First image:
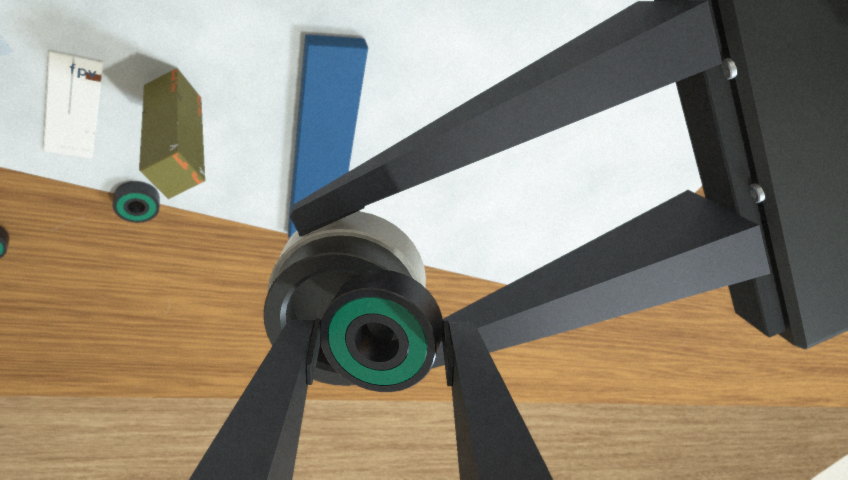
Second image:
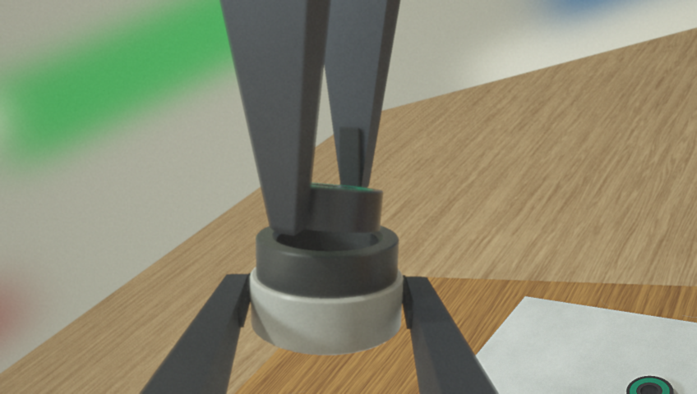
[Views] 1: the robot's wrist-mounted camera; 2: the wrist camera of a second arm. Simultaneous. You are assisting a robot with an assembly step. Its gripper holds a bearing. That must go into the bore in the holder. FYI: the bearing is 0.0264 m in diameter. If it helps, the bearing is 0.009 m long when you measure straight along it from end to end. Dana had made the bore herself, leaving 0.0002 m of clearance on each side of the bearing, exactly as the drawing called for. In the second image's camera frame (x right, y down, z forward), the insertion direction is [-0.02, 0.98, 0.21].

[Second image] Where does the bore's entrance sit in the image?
(327, 234)
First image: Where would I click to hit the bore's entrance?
(339, 323)
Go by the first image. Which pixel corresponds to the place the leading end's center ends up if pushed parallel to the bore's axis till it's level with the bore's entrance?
(388, 308)
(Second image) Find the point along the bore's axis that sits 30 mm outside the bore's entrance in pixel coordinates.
(329, 119)
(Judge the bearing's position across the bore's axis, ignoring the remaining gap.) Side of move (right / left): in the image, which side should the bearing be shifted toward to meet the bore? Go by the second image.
Right
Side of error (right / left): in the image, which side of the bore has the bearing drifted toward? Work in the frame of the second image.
Left
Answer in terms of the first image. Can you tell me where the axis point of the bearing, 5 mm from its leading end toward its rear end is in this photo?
(381, 332)
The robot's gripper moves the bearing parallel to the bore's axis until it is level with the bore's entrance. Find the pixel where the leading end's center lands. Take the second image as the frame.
(324, 249)
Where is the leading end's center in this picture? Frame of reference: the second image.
(324, 224)
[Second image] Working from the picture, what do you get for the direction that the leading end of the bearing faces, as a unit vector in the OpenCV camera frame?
[-0.09, 0.99, 0.06]
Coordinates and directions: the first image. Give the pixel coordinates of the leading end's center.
(386, 321)
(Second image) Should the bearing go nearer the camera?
No
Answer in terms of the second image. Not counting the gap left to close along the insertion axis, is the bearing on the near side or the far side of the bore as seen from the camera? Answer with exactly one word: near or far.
near
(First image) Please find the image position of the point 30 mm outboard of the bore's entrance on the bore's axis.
(318, 399)
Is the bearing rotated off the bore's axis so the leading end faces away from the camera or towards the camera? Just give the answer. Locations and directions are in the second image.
towards
